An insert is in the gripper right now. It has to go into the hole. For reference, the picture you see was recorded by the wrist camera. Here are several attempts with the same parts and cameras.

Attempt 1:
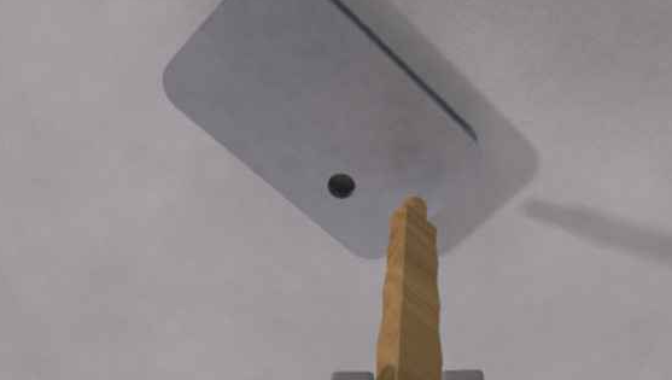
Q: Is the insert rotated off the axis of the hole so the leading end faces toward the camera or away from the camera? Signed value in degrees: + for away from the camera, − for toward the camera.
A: 0

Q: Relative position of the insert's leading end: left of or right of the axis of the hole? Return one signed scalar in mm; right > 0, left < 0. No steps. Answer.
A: +19.8
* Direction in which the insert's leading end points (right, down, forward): [-0.02, -0.36, 0.93]

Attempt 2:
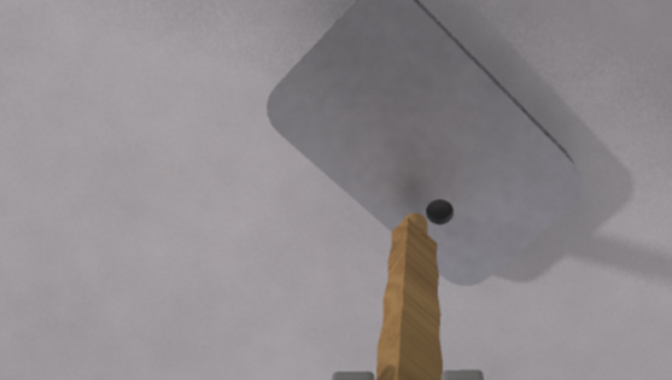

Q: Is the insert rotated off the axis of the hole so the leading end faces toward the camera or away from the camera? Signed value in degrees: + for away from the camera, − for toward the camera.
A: +2

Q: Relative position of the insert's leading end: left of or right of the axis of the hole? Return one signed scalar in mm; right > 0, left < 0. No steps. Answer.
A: -6.6

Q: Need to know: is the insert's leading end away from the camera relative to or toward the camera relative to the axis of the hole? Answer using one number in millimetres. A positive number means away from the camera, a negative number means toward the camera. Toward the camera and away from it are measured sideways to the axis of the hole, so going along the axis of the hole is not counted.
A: +0.3
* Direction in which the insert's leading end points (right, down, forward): [-0.02, -0.30, 0.95]

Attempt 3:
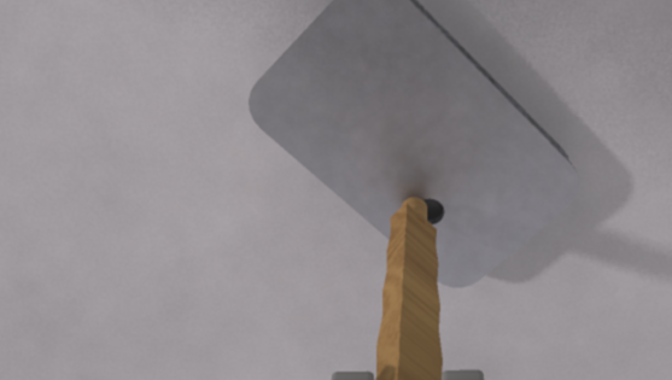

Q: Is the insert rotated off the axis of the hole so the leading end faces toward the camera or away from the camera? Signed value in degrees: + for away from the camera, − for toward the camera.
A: 0

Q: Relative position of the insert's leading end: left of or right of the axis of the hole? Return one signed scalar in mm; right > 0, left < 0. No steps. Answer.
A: -4.1

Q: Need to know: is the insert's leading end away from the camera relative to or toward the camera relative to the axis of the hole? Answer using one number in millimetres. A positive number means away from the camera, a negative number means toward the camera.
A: -1.2
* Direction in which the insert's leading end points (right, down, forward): [-0.02, -0.36, 0.93]

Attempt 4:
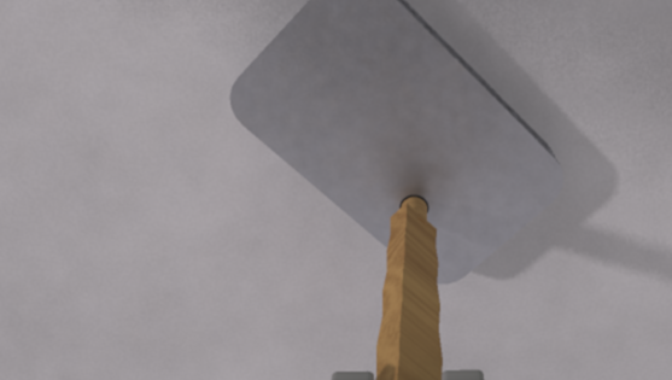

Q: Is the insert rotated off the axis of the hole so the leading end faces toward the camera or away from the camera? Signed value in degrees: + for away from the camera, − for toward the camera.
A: 0

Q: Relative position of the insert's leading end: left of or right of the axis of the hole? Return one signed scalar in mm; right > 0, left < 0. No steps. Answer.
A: 0.0

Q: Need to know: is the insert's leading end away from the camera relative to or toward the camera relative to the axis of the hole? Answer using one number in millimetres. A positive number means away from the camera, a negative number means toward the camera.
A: 0.0
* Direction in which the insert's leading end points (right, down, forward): [-0.02, -0.36, 0.93]

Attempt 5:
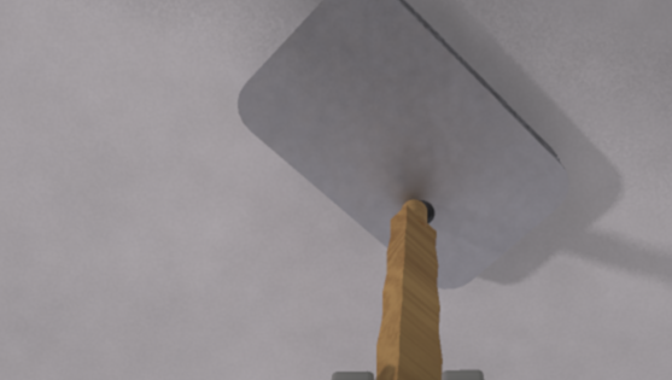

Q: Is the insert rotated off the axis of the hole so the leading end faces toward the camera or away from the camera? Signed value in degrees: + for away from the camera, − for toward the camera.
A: 0

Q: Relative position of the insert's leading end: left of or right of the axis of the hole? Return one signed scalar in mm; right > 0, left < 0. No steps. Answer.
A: -1.6

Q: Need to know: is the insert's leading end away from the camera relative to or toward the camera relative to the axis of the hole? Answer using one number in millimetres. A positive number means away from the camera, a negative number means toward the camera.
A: -0.7
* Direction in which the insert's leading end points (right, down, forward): [-0.02, -0.35, 0.94]

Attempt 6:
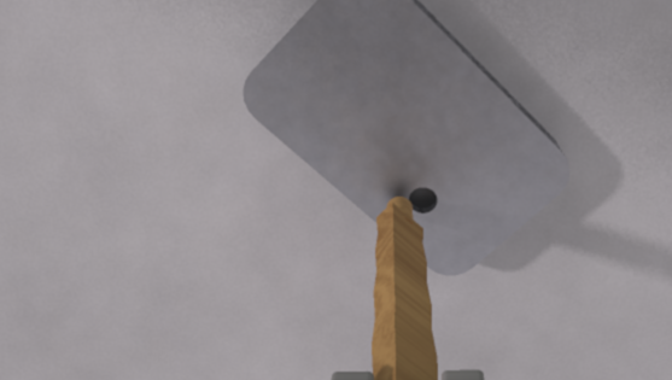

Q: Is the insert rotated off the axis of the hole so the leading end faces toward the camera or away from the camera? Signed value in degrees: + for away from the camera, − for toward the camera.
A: 0

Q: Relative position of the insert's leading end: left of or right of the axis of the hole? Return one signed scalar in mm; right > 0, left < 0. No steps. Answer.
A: -6.1

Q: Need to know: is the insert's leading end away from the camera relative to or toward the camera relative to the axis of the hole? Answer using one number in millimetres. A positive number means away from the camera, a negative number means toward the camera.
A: +0.6
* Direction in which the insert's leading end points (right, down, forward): [-0.07, -0.36, 0.93]

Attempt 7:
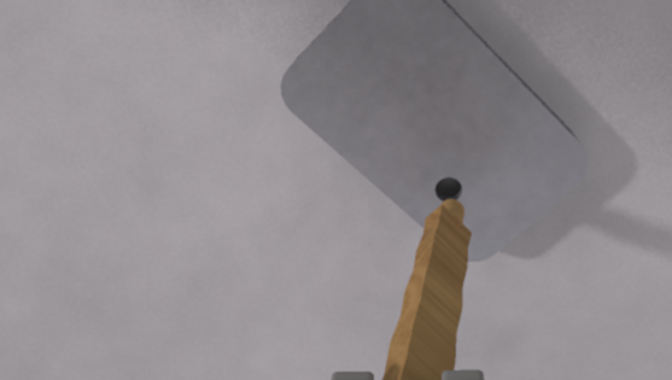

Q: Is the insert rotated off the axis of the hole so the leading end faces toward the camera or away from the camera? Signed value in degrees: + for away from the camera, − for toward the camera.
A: +1

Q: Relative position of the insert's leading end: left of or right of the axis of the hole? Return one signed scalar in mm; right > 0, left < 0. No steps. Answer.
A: +0.3

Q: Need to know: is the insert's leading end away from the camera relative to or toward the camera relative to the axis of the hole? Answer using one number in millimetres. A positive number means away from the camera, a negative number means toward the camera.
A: -0.3
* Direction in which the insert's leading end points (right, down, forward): [0.11, -0.35, 0.93]

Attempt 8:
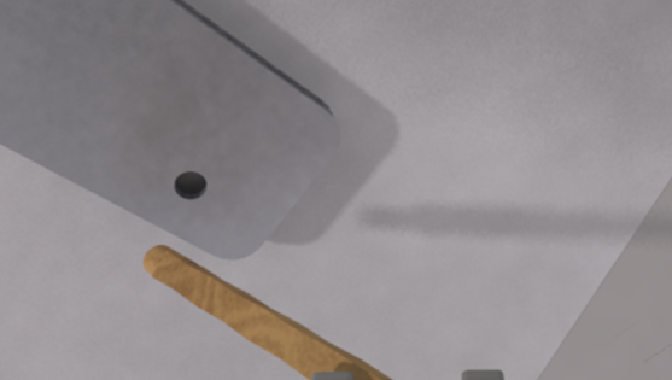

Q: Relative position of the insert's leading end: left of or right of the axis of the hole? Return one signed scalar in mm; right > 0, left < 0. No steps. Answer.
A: -4.6

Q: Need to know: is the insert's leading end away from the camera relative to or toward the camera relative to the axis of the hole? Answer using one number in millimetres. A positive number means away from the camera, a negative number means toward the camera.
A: +9.1
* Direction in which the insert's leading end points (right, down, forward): [-0.79, -0.23, 0.57]
